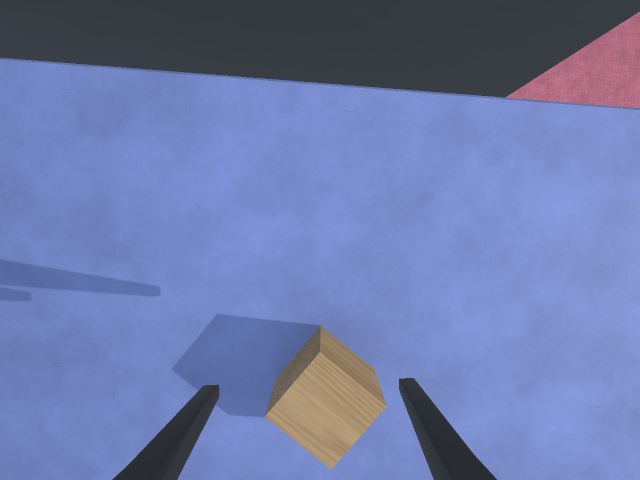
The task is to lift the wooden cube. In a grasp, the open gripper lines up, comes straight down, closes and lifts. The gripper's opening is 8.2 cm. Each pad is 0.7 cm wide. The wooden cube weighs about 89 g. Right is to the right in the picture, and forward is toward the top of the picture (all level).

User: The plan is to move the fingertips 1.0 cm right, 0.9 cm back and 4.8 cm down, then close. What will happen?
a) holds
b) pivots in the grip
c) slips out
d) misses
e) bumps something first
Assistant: d

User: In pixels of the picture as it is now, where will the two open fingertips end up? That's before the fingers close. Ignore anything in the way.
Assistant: [259, 365] and [399, 361]

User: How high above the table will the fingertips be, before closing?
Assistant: 6.0 cm

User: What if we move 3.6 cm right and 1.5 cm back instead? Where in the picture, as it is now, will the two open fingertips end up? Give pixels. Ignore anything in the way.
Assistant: [298, 422] and [477, 416]

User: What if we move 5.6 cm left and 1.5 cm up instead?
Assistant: [74, 407] and [270, 400]

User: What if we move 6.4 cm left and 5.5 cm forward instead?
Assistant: [75, 271] and [257, 264]

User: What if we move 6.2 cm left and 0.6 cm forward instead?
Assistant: [84, 376] and [263, 370]

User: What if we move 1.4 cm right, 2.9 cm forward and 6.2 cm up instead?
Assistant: [206, 395] and [496, 386]

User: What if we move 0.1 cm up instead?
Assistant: [218, 391] and [399, 385]

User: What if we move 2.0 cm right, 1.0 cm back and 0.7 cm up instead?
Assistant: [260, 420] and [447, 414]
